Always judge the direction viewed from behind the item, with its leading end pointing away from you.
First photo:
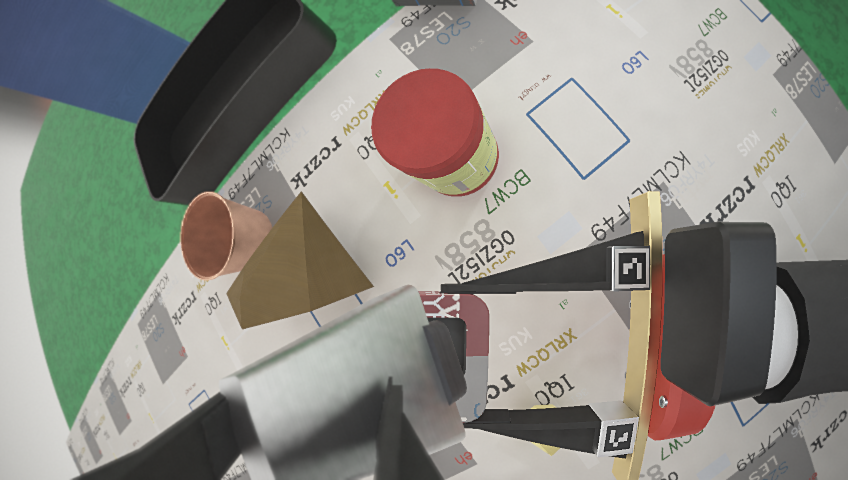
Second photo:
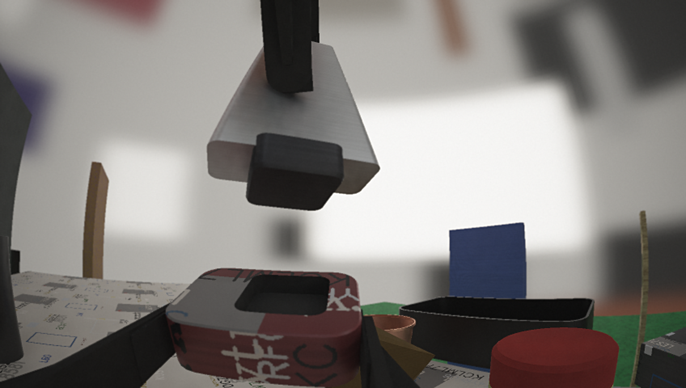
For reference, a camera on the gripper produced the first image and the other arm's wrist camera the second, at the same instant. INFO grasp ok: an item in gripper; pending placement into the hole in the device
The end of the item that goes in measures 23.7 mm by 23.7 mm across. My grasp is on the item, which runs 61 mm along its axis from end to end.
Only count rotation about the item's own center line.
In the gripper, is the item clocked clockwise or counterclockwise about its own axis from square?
counterclockwise
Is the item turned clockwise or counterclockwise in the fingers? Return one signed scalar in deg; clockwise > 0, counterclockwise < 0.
-22
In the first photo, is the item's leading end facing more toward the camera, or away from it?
away
